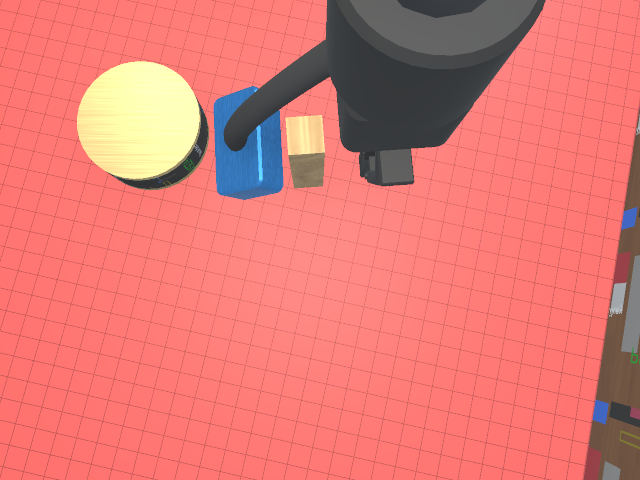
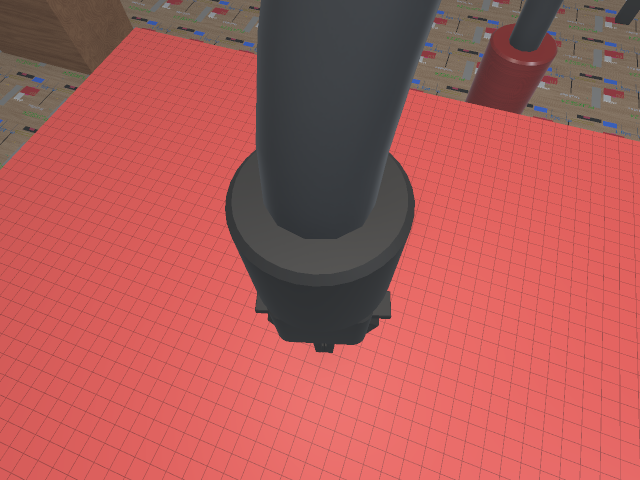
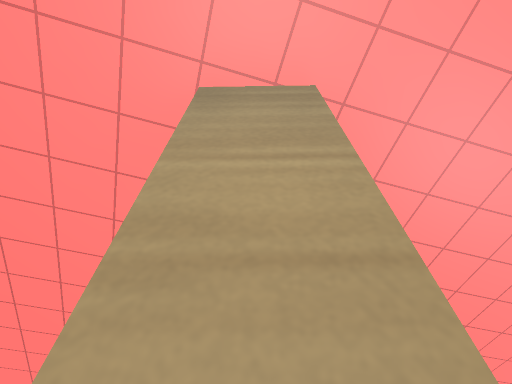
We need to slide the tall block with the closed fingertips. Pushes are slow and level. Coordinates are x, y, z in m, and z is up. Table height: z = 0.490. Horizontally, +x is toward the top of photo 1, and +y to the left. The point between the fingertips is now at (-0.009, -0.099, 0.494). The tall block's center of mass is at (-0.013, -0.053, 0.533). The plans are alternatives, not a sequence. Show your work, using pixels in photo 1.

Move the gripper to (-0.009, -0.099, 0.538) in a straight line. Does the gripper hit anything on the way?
Path of the gripper's tip: (368, 166) to (374, 148)
Height above the table: 0.004 m to 0.048 m
Nothing is in the way.
Answer: No

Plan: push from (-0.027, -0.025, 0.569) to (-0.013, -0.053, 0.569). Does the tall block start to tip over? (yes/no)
Center of mass: (306, 155)
Path: (259, 162) to (305, 139)
The push is 0.079 m up, and the edge of the base is 0.013 m past the center of mass.
Tipping takes table friction over about 0.2, and most tables have more.
Answer: yes

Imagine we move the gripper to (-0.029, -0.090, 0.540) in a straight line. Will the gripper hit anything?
Path of the gripper's tip: (368, 166) to (361, 177)
Height above the table: 0.004 m to 0.050 m
Nothing is in the way.
Answer: No.
